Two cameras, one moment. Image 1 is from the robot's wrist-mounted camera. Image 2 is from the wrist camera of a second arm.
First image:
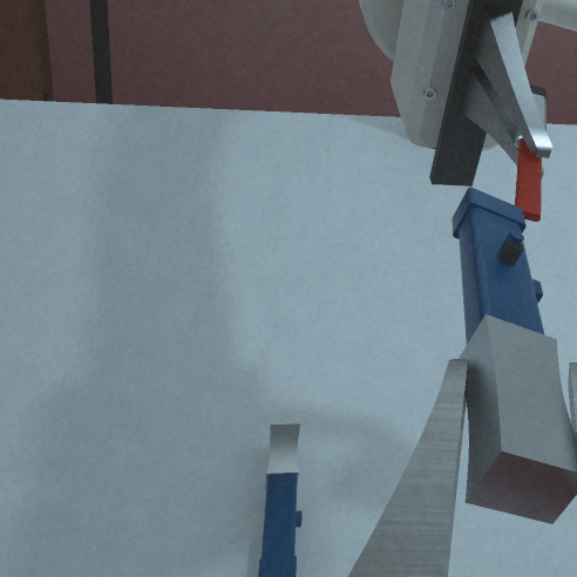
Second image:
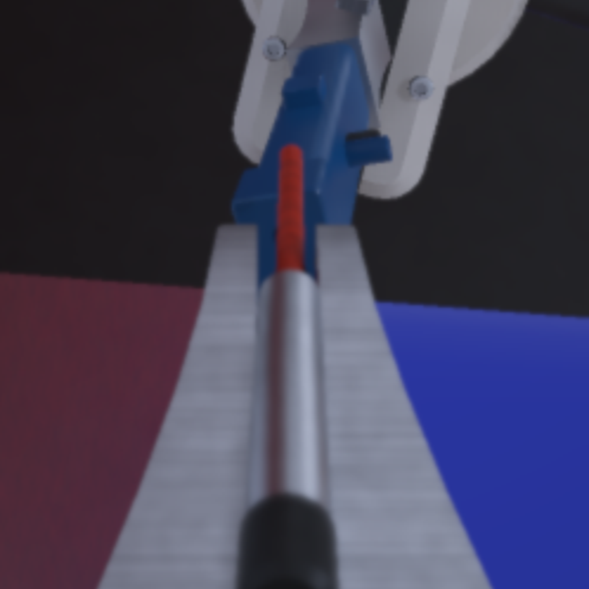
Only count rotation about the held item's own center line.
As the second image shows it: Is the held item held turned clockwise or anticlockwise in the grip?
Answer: anticlockwise

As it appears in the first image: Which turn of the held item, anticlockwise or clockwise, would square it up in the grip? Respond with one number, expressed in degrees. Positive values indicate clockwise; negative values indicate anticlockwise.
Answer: -26
